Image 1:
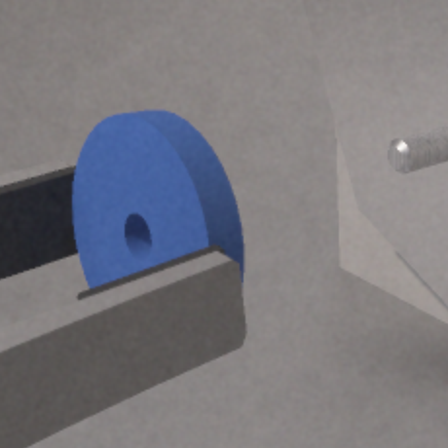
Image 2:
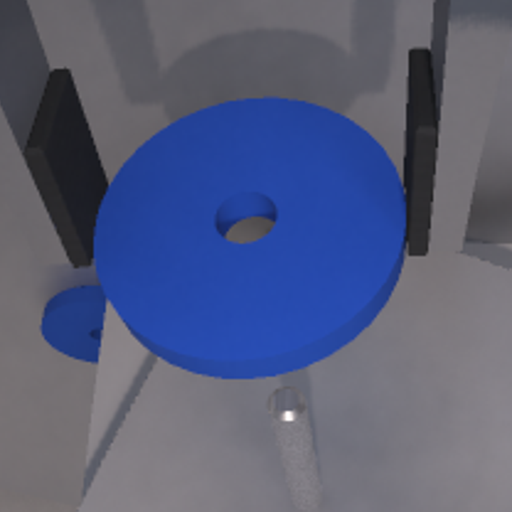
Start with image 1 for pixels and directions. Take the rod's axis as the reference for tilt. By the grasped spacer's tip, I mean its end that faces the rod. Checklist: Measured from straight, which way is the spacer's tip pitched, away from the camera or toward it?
The tip is pitched 4° away from the camera.

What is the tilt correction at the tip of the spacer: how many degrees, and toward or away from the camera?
4° toward the camera

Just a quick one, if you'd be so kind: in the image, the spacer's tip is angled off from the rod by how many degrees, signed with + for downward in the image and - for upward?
+4°

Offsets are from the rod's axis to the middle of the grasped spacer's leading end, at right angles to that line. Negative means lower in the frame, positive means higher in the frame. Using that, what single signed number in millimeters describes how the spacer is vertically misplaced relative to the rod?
-1.1 mm

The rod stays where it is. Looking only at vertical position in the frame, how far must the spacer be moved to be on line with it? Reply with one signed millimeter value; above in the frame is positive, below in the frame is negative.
+1.1 mm
